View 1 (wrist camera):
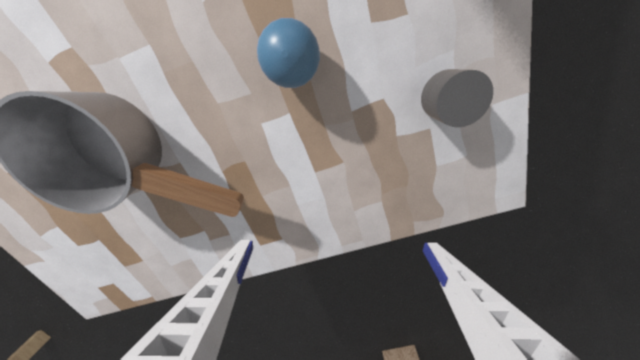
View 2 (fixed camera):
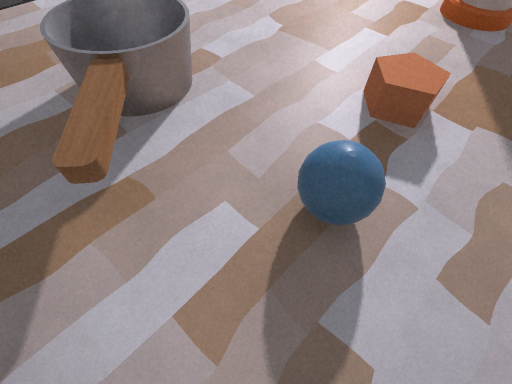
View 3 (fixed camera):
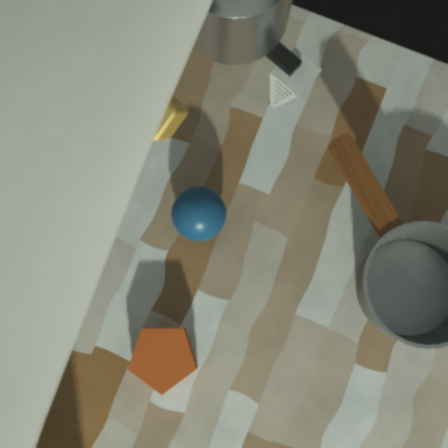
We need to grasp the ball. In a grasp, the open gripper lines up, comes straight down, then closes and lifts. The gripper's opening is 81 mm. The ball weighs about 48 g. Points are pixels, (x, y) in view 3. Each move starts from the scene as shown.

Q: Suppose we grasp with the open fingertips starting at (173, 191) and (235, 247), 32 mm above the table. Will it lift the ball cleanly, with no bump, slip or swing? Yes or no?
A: Yes

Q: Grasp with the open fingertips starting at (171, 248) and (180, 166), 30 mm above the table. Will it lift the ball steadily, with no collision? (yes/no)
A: no

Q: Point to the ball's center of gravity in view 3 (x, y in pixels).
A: (198, 213)

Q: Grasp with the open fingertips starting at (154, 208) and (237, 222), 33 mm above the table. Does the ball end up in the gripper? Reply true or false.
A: true

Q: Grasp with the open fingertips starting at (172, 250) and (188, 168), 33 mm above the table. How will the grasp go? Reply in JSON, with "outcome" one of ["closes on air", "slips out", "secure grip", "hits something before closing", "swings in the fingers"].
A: {"outcome": "slips out"}

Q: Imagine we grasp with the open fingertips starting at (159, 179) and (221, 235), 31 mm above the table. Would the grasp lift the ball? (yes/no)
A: yes
